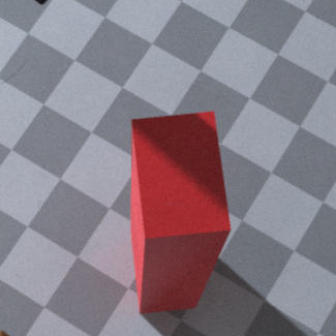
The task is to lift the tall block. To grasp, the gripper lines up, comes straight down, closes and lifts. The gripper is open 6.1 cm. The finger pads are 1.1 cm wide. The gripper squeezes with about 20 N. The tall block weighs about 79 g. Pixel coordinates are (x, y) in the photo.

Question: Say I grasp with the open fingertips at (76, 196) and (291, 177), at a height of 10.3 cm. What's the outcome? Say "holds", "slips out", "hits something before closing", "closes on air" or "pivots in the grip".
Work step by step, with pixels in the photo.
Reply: Way in: clear.
The fingers overlap it by 1.0 cm from their tips.
Width at the pads: 2.2 cm
Once gripped, the pads press on it head-on.
Weight: about 79 g
Center of mass: (169, 232), 0.0 cm horizontally from the middle of where it's gripped
The pads can hold that.
Answer: holds
